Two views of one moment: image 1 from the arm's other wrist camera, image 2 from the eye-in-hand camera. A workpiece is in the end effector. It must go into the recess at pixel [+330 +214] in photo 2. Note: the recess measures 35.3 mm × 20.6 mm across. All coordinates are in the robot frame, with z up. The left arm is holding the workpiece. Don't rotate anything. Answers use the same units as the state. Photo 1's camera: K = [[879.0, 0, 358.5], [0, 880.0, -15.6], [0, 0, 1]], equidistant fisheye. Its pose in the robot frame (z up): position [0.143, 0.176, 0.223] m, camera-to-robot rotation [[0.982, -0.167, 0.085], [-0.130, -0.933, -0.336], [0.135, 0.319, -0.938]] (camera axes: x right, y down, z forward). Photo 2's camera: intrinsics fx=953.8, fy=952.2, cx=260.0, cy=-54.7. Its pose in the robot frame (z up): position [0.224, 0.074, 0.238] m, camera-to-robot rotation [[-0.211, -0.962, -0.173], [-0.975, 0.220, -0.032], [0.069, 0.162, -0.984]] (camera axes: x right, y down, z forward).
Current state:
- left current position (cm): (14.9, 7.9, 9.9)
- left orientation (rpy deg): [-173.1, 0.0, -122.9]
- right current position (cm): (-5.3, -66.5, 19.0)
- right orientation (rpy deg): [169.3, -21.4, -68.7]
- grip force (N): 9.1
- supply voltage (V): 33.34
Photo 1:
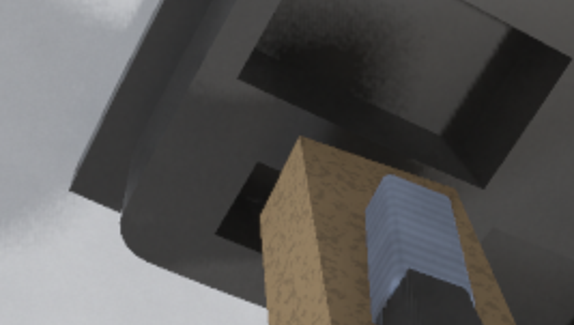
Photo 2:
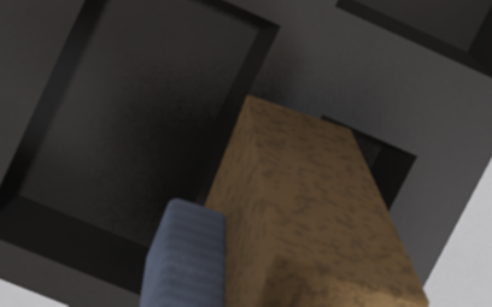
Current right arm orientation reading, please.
[169.3, -21.4, -68.7]
